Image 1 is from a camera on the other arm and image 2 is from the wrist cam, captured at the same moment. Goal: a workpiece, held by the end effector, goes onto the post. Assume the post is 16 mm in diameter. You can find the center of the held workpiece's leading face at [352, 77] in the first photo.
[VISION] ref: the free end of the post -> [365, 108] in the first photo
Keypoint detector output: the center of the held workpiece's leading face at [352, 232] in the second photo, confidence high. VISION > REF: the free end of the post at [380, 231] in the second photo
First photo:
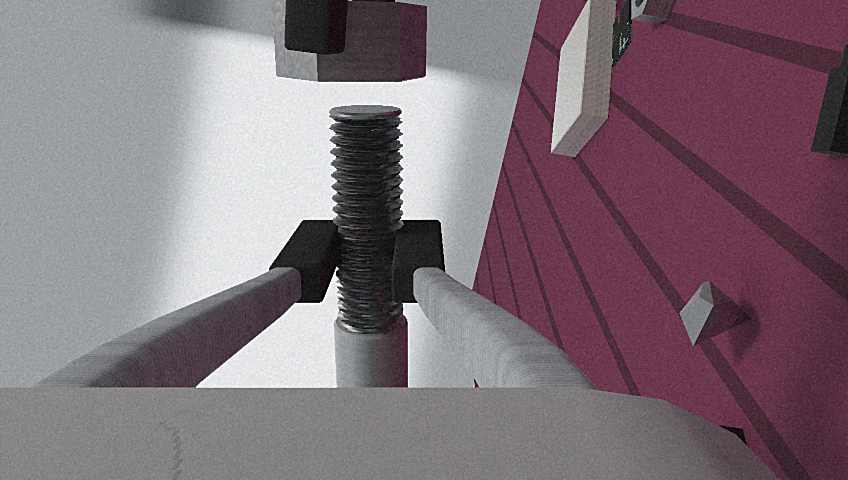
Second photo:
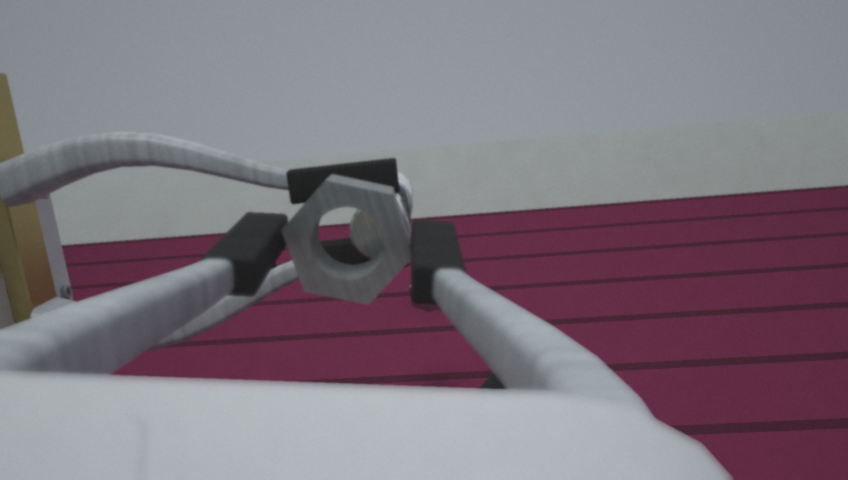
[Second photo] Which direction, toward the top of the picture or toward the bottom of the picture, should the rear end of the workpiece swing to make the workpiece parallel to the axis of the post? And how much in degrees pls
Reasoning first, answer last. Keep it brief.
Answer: Leading end at [352, 232]
10 mm back along its center line: [348, 240]
If it were straight, that would be at [348, 239]
The difference has a component of 0.6 px toward the bottom of the picture
At about 4.33 px/mm, that's 0.6 / 4.33 = 0.1 mm
Its rear end leans asin(0.1 / 10) = 1° that way, so its leading end points toward the top of the picture
Answer: up, 1°
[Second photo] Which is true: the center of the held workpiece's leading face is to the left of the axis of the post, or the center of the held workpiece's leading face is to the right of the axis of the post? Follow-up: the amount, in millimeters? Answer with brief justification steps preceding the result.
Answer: Leading end at [352, 232], post at [380, 231]
Gap along the axis ≈ 6.9 mm
Pushed straight on, it lands at [354, 227]
Its miss has a component of 25.2 px to the left
Scale that way ≈ 3.95 px/mm
Offset = 25.2 / 3.95 = 6.4 mm
Answer: left, 6.4 mm
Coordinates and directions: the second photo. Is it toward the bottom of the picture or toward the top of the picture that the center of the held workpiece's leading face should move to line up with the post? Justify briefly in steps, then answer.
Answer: Leading end at [352, 232], post at [380, 231]
Gap along the axis ≈ 6.9 mm
Pushed straight on, it lands at [354, 227]
Its miss has a component of 4.5 px toward the top of the picture
Scale that way ≈ 3.88 px/mm
Offset = 4.5 / 3.88 = 1.2 mm
Answer: down
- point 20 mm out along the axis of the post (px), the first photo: [363, 7]
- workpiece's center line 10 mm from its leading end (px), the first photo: [351, 23]
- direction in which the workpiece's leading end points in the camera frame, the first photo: [-0.02, 0.95, 0.31]
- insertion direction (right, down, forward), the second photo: [-0.02, -0.19, 0.98]
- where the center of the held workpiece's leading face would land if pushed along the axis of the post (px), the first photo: [353, 112]
